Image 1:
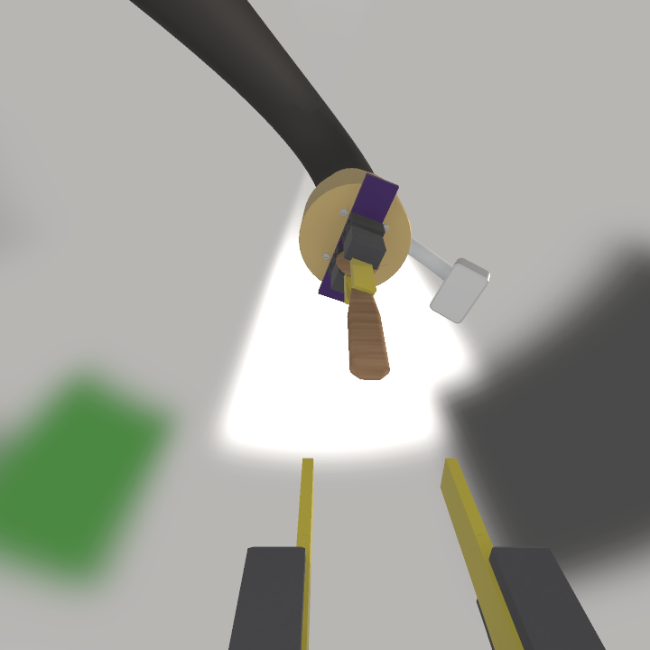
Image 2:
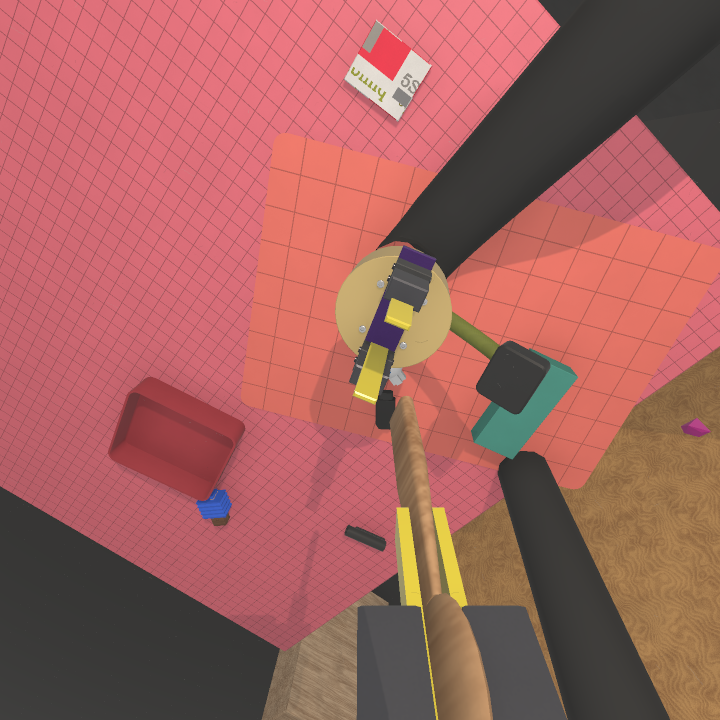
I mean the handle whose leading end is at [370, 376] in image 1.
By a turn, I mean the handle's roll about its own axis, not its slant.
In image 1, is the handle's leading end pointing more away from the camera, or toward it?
Toward
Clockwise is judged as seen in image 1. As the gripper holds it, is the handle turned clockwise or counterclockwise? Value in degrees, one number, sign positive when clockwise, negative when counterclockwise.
-19
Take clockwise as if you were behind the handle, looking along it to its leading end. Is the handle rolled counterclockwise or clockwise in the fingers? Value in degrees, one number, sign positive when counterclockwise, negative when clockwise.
-19
